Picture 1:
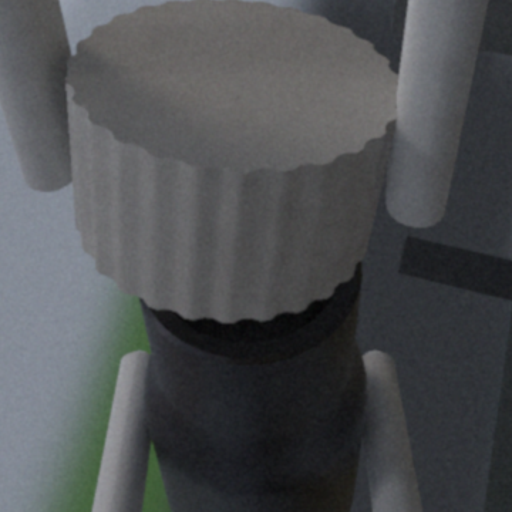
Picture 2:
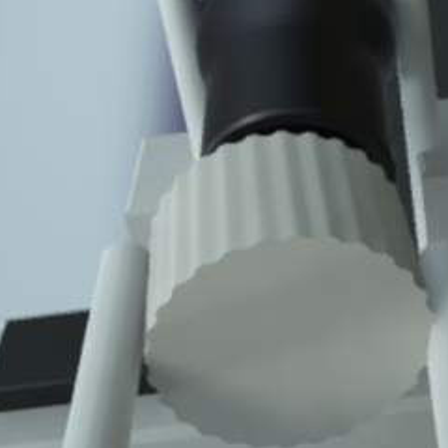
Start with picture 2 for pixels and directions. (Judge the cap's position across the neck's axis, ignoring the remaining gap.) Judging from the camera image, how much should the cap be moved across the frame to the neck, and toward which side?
2.2 mm toward the right
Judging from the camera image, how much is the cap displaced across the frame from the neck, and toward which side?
2.2 mm toward the left
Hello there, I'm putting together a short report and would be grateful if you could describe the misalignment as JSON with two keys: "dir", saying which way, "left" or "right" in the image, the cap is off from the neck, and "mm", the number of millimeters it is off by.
{"dir": "left", "mm": 2.2}
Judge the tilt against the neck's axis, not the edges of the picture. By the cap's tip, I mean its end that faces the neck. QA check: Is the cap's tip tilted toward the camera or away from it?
The tip is tilted 8° away from the camera.
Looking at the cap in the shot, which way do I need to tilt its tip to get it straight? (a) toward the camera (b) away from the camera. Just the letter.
a
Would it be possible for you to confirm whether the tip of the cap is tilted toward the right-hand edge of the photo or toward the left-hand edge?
It is tilted toward the left-hand edge.
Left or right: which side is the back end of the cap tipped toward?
Right
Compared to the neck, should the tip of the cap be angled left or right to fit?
Right.
